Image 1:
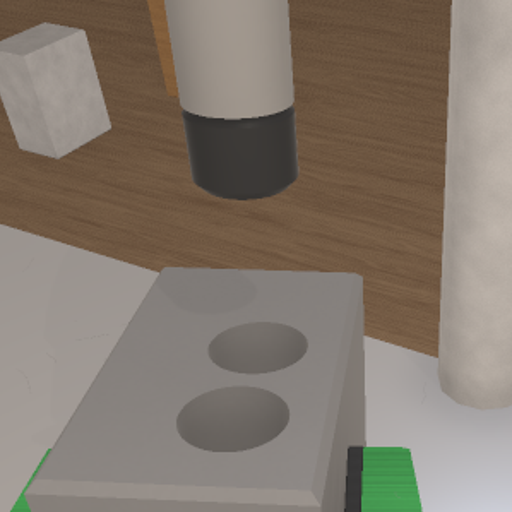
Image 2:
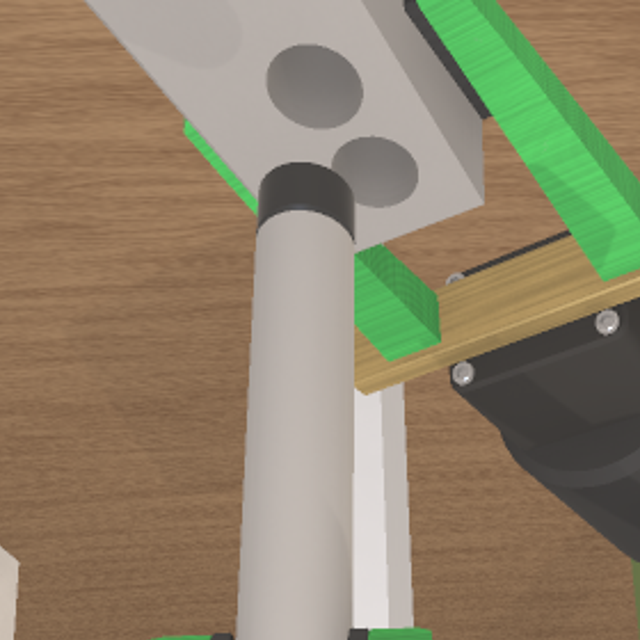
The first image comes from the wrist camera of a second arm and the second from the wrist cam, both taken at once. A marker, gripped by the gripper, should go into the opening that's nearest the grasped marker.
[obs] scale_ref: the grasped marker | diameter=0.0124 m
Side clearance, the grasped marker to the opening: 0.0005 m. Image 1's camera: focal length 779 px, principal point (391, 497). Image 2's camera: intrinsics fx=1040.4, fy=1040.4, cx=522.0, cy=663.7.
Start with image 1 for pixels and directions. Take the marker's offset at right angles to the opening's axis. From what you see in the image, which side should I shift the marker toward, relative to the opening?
The left

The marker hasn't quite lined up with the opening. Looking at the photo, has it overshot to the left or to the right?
It has overshot to the right.

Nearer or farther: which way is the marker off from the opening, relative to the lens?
Farther
